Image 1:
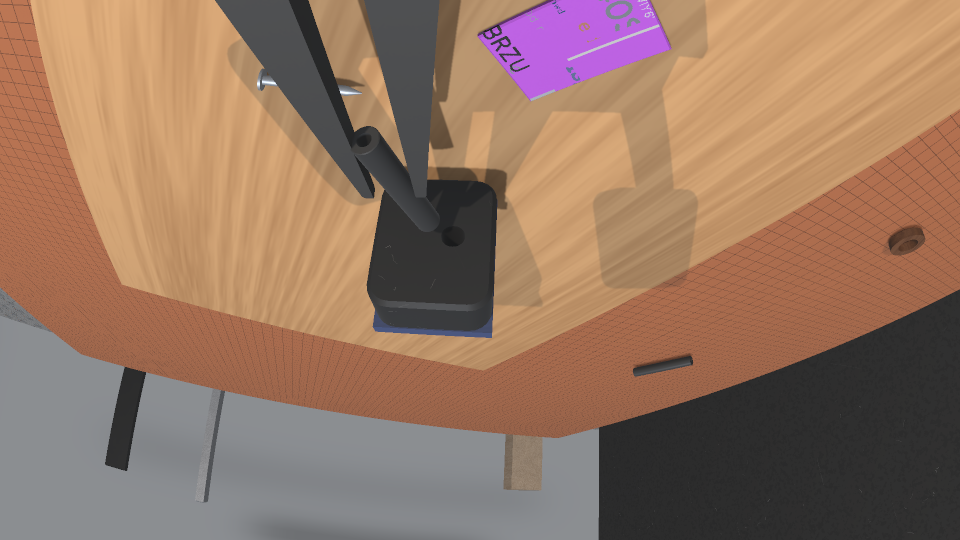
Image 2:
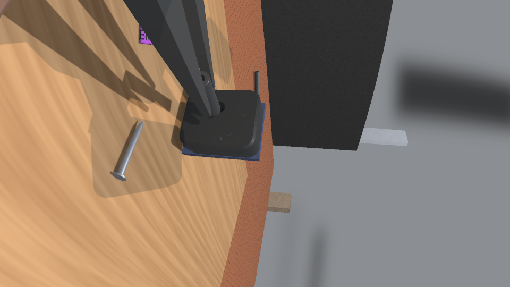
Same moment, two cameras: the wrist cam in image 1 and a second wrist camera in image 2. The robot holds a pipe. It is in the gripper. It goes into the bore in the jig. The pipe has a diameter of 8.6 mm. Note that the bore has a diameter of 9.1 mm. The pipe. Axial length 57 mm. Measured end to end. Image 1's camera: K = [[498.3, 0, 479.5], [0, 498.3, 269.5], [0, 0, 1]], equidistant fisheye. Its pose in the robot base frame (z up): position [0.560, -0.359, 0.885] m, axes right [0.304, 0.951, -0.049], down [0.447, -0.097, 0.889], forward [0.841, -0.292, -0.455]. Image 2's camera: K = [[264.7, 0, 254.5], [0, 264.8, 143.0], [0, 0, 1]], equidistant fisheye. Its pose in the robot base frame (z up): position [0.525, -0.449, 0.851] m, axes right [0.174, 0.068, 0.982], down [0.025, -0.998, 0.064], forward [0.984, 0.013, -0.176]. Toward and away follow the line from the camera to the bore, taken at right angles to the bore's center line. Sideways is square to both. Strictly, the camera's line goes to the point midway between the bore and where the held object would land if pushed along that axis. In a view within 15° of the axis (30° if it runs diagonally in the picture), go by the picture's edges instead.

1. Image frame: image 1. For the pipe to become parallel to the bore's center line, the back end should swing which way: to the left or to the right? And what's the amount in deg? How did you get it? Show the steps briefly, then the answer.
Tip at (428, 220)
50 mm back along its center line: (374, 153)
If it were straight, that would be at (412, 121)
The difference has a component of 40.9 px to the left
At about 3.72 px/mm, that's 40.9 / 3.72 = 11.0 mm
Its back end leans asin(11.0 / 50) = 13° that way, so its tip points to the right
=> right, 13 deg

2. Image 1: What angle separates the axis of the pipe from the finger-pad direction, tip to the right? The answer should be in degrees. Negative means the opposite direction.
+11

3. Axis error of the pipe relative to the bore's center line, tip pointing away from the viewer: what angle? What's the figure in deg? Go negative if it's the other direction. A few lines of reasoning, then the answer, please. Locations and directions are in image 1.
Tip at (428, 220)
50 mm back along its center line: (374, 153)
If it were straight, that would be at (412, 121)
The difference has a component of 21.7 px toward the viewer
At about 2.7 px/mm, that's 21.7 / 2.7 = 8.0 mm
Its back end leans asin(8.0 / 50) = 9° that way, so its tip points away from the viewer
=> +9

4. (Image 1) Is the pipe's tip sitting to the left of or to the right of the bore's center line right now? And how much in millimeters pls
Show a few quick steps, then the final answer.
Tip at (428, 220), bore at (453, 236)
Gap along the axis ≈ 12.5 mm
Pushed straight in, it lands at (431, 238)
Its miss has a component of 22.1 px to the left
Scale that way ≈ 2.67 px/mm
Offset = 22.1 / 2.67 = 8.3 mm
=> left, 8.3 mm
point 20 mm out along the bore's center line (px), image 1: (450, 205)
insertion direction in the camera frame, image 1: [0.00, 0.46, 0.89]
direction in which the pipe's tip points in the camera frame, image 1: [0.19, 0.27, 0.94]
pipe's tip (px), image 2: (214, 109)
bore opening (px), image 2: (219, 107)
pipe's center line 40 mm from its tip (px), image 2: (205, 90)
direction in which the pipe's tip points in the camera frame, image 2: [-0.04, 0.13, 0.99]
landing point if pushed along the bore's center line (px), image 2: (219, 117)
